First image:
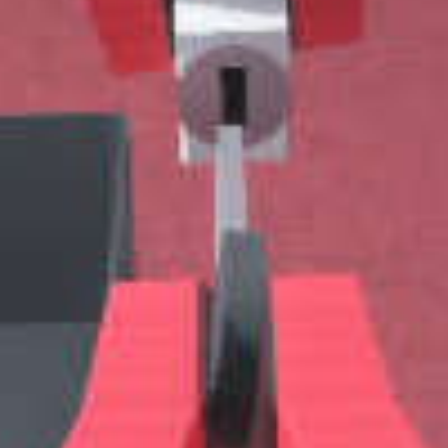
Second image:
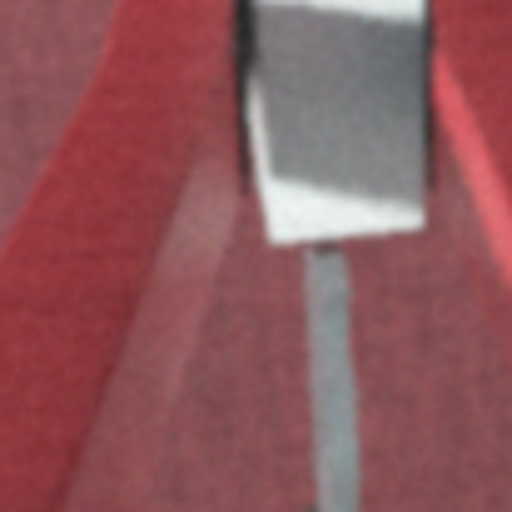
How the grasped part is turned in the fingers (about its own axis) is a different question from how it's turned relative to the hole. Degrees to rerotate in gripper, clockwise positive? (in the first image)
-7°

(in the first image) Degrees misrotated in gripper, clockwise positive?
+7°

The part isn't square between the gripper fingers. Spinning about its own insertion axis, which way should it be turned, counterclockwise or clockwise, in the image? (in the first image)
counterclockwise

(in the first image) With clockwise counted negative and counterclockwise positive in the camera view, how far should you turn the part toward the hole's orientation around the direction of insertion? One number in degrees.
+7°

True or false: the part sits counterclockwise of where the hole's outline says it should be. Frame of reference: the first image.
False.

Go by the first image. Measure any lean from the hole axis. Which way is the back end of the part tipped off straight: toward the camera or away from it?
The back end is tipped toward the camera.

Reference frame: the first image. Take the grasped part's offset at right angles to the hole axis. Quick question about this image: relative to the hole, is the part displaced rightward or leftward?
It's displaced leftward.
